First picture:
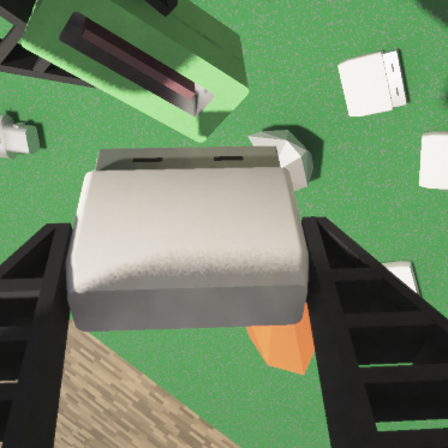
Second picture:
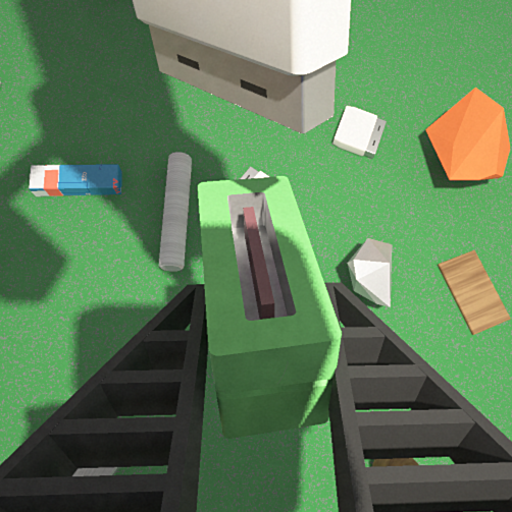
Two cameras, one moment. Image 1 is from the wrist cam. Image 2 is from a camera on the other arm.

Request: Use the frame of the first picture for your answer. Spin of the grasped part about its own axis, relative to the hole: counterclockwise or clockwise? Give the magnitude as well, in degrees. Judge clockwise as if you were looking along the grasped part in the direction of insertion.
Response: 37° counterclockwise
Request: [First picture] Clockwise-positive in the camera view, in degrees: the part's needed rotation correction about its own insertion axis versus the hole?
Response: 37°
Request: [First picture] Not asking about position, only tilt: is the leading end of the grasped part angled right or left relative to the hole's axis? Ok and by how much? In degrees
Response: 1° right
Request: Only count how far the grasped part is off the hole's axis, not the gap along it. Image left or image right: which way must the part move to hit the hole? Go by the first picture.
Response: Image left
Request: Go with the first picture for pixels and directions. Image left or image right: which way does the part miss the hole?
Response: Image right
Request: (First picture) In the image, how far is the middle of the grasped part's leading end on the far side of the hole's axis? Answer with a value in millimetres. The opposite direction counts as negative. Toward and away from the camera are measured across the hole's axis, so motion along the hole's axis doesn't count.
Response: 5.3
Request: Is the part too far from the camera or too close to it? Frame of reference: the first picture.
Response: Too far from the camera, by 5.3 mm.
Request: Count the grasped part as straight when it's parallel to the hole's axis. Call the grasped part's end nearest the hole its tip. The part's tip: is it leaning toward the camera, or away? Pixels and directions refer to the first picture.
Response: away
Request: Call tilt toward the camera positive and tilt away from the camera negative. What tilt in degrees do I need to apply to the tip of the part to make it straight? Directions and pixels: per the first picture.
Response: +5°
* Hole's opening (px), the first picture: (140, 68)
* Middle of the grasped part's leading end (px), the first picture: (188, 161)
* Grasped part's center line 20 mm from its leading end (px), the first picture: (189, 236)
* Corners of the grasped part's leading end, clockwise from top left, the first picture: (98, 148), (276, 144), (273, 173), (103, 176)
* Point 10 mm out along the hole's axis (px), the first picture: (138, 97)
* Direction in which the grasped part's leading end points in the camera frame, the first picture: [-0.05, -0.67, 0.74]
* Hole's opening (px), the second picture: (256, 246)
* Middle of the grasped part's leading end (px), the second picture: (238, 92)
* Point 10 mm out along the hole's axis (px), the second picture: (254, 196)
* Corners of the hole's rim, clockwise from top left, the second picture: (226, 195), (264, 191), (297, 315), (245, 321)
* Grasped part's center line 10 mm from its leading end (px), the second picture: (230, 22)
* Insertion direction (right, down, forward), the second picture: [-0.01, 0.74, 0.68]
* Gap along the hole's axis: 21.9 mm
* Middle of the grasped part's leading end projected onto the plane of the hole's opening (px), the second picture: (245, 209)
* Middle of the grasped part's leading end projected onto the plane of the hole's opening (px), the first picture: (186, 92)
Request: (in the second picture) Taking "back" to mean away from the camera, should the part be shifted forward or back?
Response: forward
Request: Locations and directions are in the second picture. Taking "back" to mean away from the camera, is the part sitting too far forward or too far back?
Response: too far back
